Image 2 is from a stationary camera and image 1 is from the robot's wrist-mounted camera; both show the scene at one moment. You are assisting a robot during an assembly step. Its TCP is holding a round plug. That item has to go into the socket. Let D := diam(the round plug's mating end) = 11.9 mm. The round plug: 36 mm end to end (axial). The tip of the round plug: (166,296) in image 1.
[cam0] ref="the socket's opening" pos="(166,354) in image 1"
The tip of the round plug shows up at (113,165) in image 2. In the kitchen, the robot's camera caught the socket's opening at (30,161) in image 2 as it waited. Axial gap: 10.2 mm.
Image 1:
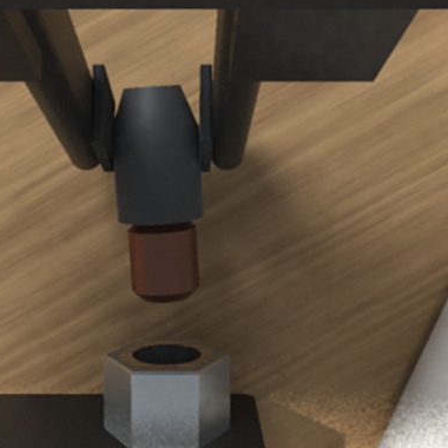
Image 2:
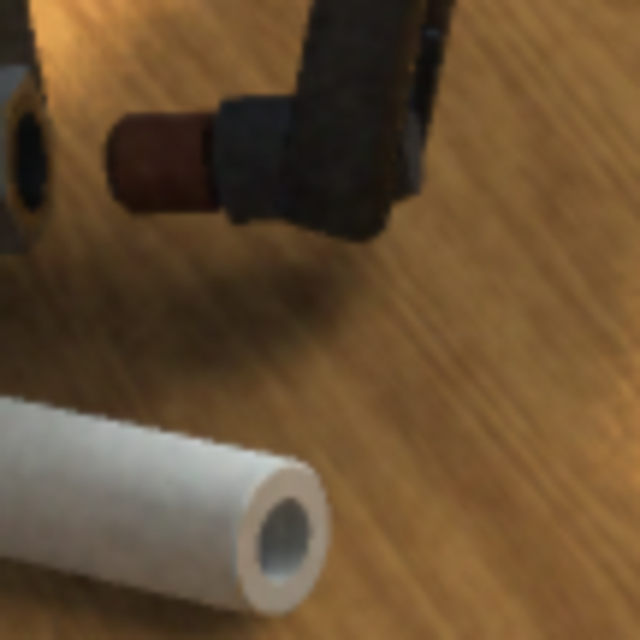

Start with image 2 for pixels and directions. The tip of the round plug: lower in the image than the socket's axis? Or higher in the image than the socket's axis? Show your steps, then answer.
Leading end at (113,165), socket at (30,161)
Gap along the axis ≈ 10.2 mm
Pushed straight in, it lands at (31,166)
Its miss has a component of 5.2 px down in the image
Scale that way ≈ 8.55 px/mm
Offset = 5.2 / 8.55 = 0.6 mm
So: lower
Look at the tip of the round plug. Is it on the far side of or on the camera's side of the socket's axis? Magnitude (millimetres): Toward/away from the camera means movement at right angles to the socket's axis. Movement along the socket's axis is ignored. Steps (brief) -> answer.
Image 2: leading end at (113,165), socket at (30,161)
Image 1: leading end at (166,296), socket at (166,354)
Let g be the gap along the axis, d the offset away from image 2's camera, and s the offset downward in image 2
s ≈ 0.6 mm
In image 2 it looks 9.7 mm out along the axis: 0.95 g + 0.32 d = 9.7
In image 1 it looks 0.0 mm across the axis (right is positive): -0.9 d + 0.43 s = 0.0
Solving: g = 10.1 mm, d = 0.3 mm
So: 0.3 mm to the far side
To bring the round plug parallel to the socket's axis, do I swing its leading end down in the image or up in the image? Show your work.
Leading end at (113,165)
30 mm back along its center line: (362,155)
If it were straight, that would be at (359,163)
The difference has a component of 7.7 px up in the image
At about 8.6 px/mm, that's 7.7 / 8.6 = 0.9 mm
Its tail end leans asin(0.9 / 30) = 2° that way, so its leading end points down in the image
So: up
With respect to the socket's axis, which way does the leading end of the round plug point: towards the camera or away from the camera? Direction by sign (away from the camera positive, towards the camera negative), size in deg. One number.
-3
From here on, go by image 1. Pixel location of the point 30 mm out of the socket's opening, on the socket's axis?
(166,184)
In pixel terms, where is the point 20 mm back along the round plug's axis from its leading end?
(158,183)
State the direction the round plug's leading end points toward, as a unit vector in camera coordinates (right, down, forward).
[0.06, 0.99, 0.14]
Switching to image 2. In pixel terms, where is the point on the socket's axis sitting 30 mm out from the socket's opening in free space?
(274,158)
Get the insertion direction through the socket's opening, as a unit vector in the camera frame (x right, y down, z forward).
[-0.99, -0.01, 0.13]
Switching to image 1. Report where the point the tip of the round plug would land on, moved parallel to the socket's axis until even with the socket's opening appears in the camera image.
(166,353)
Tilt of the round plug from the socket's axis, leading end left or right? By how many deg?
4° right
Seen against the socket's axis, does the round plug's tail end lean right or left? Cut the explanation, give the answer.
left
